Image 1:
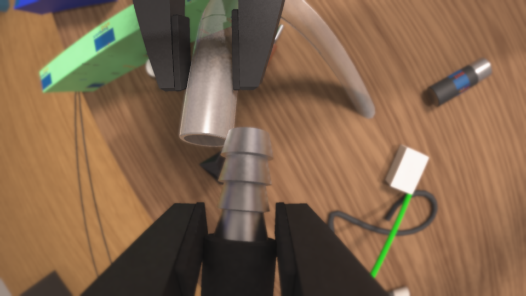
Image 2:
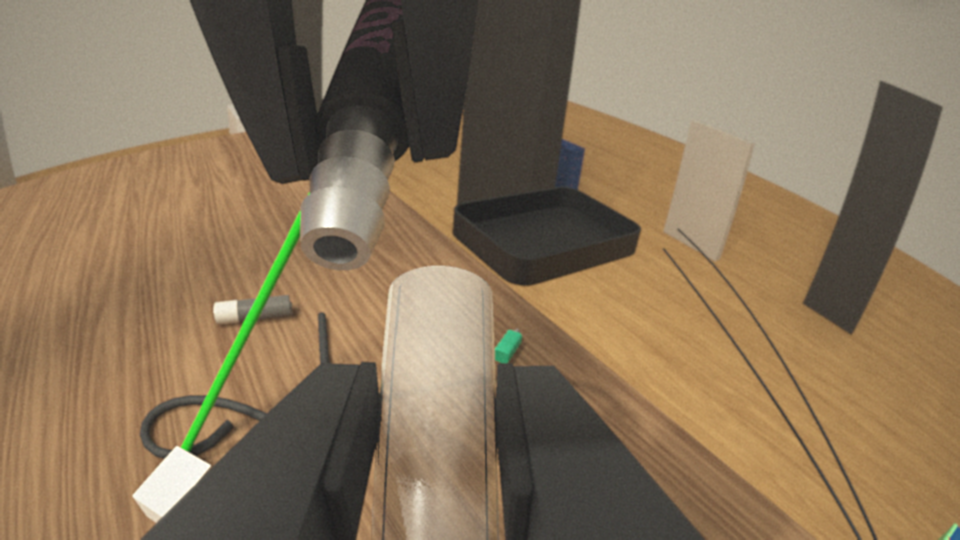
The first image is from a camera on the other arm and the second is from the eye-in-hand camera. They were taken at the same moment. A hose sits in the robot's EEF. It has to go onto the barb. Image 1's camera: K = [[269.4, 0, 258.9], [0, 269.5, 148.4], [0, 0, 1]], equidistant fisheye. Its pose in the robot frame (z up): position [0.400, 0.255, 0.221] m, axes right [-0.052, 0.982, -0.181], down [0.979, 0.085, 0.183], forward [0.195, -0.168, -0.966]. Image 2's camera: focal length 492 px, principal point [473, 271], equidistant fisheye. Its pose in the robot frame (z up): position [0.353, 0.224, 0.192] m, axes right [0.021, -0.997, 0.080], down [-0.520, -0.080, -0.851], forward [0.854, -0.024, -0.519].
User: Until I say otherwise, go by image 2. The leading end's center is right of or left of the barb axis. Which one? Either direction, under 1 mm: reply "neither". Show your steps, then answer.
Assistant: Leading end at [440, 295], barb at [335, 249]
Gap along the axis ≈ 0.2 mm
Pushed straight on, it lands at [440, 293]
Its miss has a component of 110.2 px right
Scale that way ≈ 7.14 px/mm
Offset = 110.2 / 7.14 = 15.4 mm
Answer: Right
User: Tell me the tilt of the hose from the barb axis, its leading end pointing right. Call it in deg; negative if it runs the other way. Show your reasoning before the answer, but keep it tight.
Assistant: Leading end at [440, 295]
30 mm back along its center line: [435, 503]
If it were straight, that would be at [433, 503]
The difference has a component of 2.4 px right
At about 8.21 px/mm, that's 2.4 / 8.21 = 0.3 mm
Its rear end leans asin(0.3 / 30) = 1° that way, so its leading end points left
Answer: -1
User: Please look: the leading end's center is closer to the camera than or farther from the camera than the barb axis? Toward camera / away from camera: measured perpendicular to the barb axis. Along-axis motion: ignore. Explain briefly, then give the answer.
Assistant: Image 2: leading end at [440, 295], barb at [335, 249]
Image 1: leading end at [205, 140], barb at [249, 133]
Let g be the gap along the axis, d the offset away from image 2's camera, and s the offset to the right in image 2
s ≈ 15.4 mm
In image 2 it looks 3.3 mm out along the axis: 0.81 g + 0.58 d - 0.08 s = 3.3
In image 1 it looks -3.1 mm out along the axis: 0.96 g - 0.25 d - 0.09 s = -3.1
Solving: g = 0.2 mm, d = 7.6 mm
Answer: Farther
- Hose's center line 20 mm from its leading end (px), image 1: [213, 76]
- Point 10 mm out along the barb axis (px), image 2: [322, 315]
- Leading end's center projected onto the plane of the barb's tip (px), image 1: [205, 141]
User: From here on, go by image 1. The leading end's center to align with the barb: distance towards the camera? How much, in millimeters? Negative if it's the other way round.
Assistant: 13.4
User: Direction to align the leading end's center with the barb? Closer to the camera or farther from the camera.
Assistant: Closer
